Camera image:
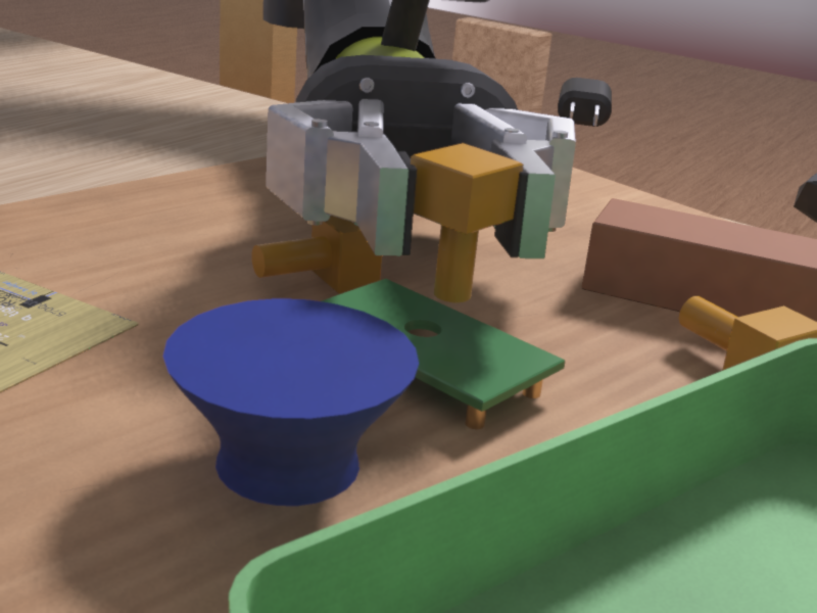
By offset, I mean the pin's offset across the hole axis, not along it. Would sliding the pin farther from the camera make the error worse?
Yes

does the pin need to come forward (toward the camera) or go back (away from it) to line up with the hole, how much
forward, 2 mm

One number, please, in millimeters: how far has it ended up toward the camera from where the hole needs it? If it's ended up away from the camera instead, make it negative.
-2 mm

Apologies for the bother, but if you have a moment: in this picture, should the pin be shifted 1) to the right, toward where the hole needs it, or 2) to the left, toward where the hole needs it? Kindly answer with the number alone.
2

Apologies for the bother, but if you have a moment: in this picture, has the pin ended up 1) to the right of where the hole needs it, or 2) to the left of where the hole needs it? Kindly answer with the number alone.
1
